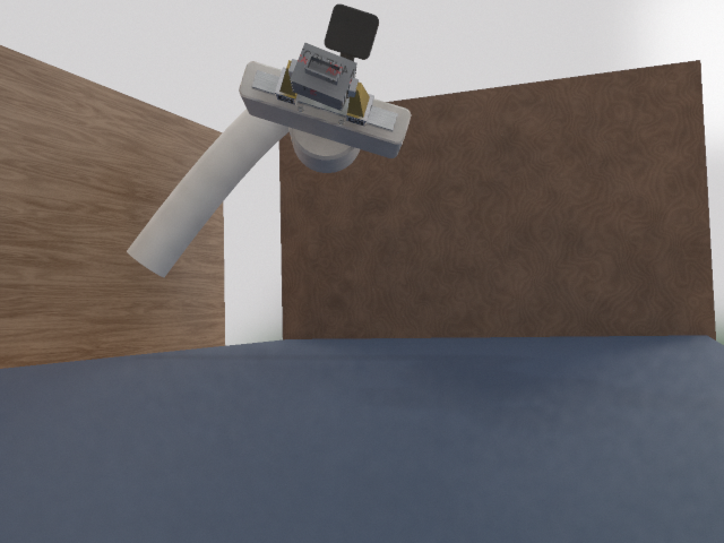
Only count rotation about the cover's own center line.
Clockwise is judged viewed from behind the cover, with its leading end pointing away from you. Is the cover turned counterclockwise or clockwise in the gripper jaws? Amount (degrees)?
Counterclockwise, 4 deg
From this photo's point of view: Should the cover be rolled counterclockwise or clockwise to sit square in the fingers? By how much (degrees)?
Counterclockwise, 4 deg
